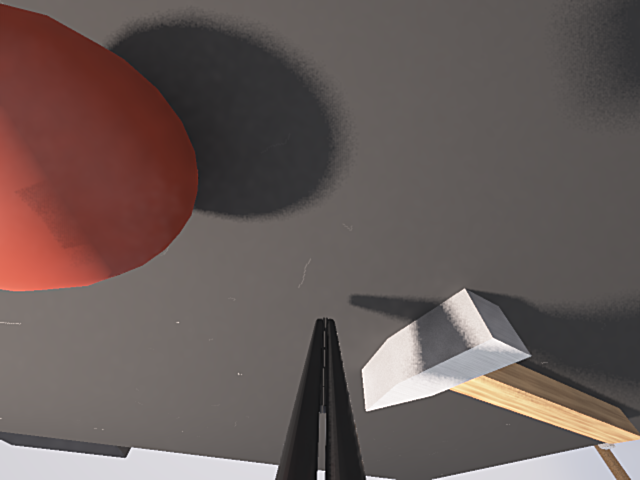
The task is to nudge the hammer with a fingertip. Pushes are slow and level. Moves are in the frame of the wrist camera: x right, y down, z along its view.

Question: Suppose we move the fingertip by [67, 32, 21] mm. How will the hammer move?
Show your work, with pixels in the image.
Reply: The push goes from [325, 322] to [438, 363].
In the image, it goes mostly right.
The center of mass is at [446, 361]. Projected to the push's height, it's at [449, 368].
The push's line passes through the center of mass.
Pushing right, through the center of mass, slides it with almost no turn.
Answer: It slides along with almost no turn.
